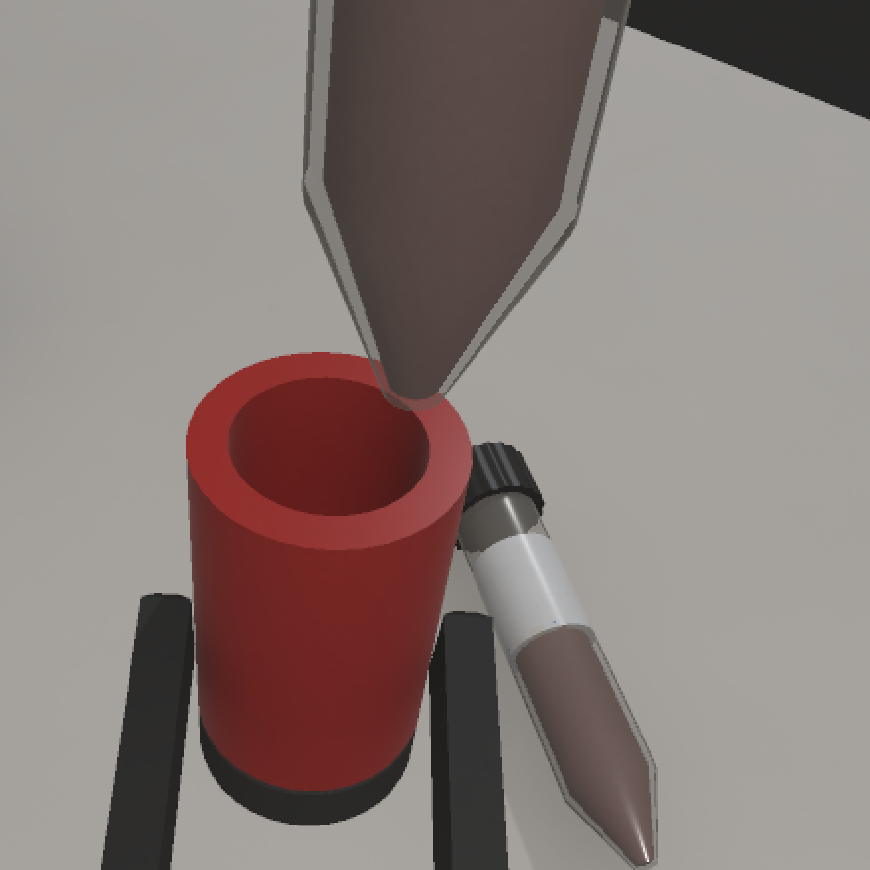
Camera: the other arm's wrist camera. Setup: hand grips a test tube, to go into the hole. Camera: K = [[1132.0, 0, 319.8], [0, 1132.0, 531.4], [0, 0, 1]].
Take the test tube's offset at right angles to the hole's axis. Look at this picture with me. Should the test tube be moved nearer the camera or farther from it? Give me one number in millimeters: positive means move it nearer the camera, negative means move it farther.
-14.0 mm

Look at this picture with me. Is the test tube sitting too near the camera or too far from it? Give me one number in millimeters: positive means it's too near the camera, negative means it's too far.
+14.0 mm

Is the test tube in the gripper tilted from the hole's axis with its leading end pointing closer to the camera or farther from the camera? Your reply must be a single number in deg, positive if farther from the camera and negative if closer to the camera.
-2

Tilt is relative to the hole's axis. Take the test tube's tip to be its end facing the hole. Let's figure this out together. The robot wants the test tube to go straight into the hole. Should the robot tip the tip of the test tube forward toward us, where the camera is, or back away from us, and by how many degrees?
Back away from us, 2 degrees.
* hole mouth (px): (329, 442)
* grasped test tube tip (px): (412, 392)
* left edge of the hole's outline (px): (229, 431)
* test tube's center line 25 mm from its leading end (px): (461, 42)
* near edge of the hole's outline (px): (319, 515)
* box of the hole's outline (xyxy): [228, 377, 430, 515]
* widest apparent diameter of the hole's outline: 202 px
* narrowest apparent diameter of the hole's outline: 138 px
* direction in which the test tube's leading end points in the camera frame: [-0.05, 0.71, 0.71]
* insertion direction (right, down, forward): [-0.05, 0.67, 0.74]
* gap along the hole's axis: 18.8 mm
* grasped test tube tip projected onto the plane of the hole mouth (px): (387, 562)
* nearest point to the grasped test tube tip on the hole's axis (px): (343, 272)
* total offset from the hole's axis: 15.4 mm
